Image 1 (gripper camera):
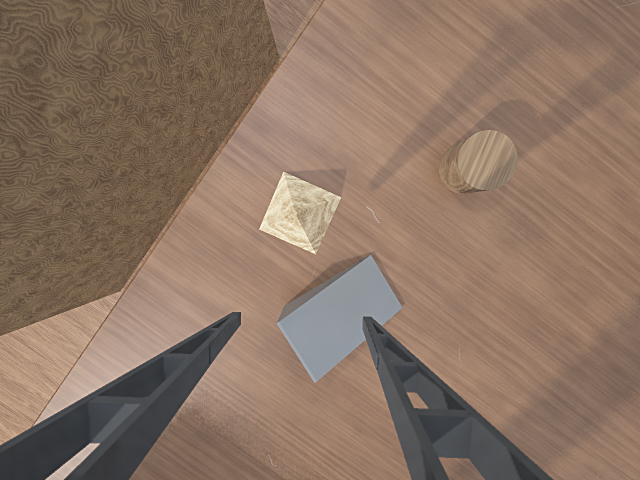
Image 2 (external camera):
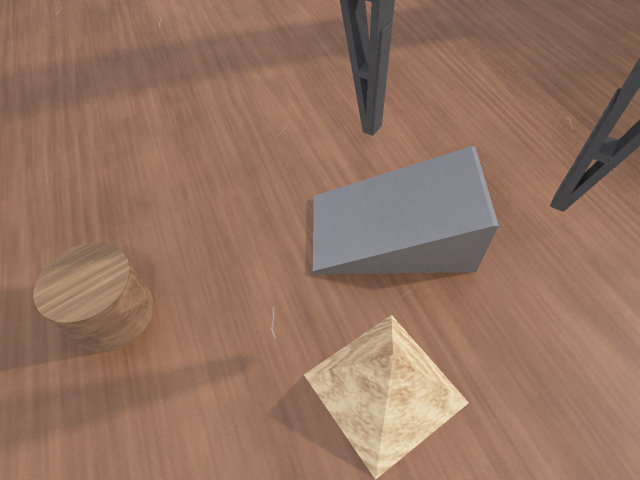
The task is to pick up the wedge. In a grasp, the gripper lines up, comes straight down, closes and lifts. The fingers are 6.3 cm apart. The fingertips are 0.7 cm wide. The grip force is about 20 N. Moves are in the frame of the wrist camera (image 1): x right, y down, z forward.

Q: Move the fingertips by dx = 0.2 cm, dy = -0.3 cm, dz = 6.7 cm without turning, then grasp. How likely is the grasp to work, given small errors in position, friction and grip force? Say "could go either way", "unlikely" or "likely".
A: unlikely

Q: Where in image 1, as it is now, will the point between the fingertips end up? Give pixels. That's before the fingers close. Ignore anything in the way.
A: (309, 291)

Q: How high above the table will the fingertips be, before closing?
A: 1.3 cm

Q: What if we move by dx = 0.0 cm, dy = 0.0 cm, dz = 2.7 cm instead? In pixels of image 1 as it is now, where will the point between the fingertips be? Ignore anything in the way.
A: (304, 308)

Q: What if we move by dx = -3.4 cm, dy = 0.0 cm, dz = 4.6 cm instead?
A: (256, 301)
